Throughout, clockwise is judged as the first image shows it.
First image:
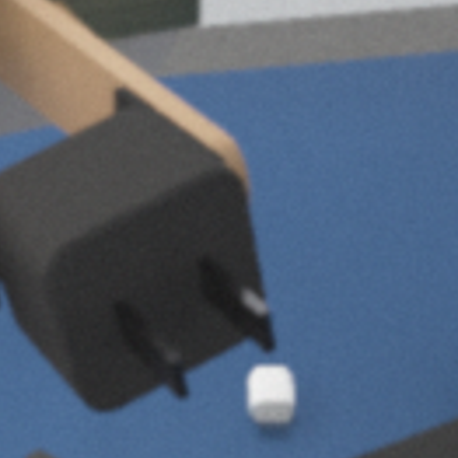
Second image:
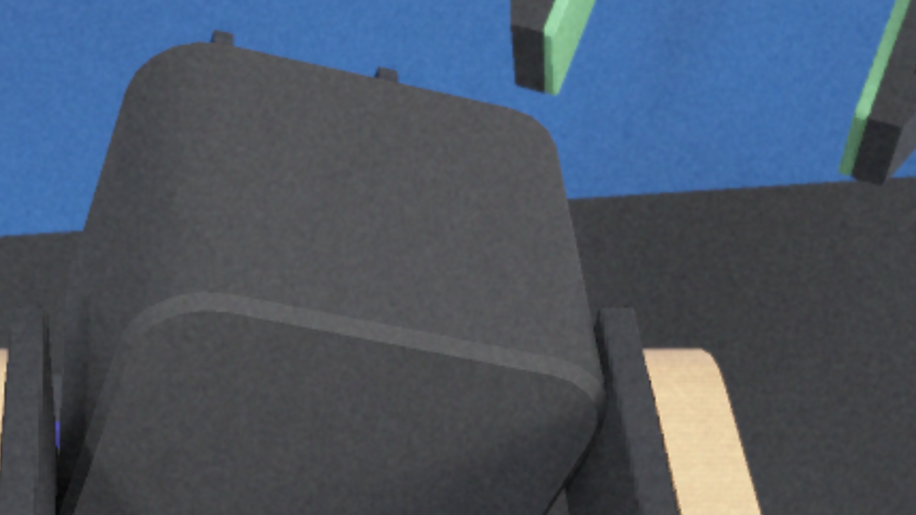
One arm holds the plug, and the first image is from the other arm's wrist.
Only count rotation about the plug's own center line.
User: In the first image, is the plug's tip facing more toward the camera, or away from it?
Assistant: Toward

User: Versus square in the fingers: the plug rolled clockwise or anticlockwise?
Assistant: Anticlockwise

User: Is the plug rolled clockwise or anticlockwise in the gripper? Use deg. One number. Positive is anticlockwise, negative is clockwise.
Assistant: +15.0
